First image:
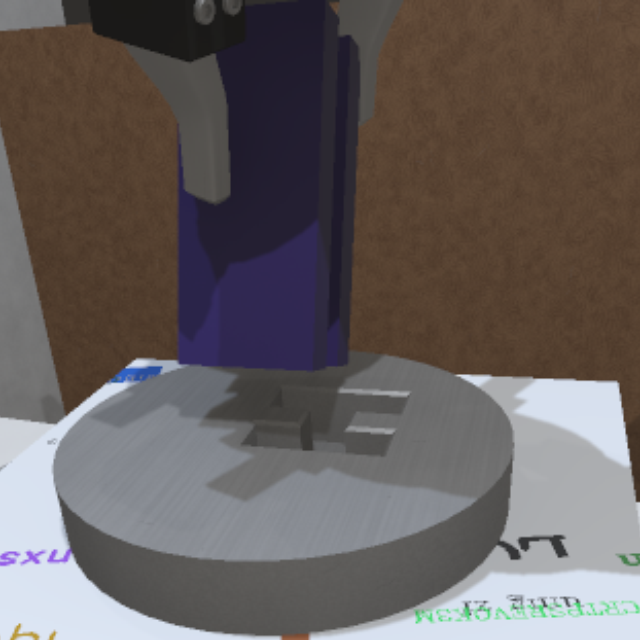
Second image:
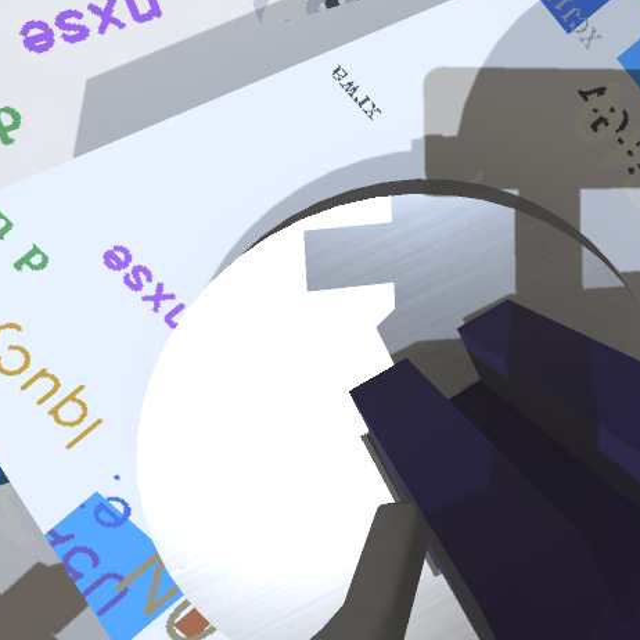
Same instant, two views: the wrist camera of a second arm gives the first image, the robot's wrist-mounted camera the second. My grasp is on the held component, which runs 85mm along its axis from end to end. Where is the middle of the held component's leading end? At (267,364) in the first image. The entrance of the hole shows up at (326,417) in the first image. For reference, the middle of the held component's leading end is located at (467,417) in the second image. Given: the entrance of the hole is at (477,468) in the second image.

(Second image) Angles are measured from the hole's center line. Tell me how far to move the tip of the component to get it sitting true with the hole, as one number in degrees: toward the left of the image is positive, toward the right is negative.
-17°
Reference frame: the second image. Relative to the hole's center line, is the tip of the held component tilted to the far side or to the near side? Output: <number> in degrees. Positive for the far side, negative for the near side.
8
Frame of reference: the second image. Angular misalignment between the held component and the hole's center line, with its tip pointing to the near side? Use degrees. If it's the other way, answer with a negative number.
-8
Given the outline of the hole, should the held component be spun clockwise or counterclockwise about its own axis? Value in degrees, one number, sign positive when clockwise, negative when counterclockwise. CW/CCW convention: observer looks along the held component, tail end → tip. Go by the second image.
-1
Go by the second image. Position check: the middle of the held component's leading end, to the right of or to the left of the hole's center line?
Left
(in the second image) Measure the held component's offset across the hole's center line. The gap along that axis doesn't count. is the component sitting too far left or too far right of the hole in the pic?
too far left
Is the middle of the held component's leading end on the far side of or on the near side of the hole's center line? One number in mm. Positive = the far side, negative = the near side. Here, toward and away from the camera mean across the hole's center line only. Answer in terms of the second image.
-18.8
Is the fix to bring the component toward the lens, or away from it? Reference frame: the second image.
Away from the lens, 18.8 mm.
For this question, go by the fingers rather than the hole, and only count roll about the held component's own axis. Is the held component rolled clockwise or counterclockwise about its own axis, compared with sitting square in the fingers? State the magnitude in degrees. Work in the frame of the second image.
25° counterclockwise
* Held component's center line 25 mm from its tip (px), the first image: (269,272)
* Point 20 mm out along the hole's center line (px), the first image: (323,348)
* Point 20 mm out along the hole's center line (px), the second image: (478,519)
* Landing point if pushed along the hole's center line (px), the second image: (467,392)
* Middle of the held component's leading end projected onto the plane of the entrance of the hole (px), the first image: (270,404)
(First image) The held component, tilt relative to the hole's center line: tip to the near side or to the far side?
Near side
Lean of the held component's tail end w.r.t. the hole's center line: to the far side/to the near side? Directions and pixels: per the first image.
Far side
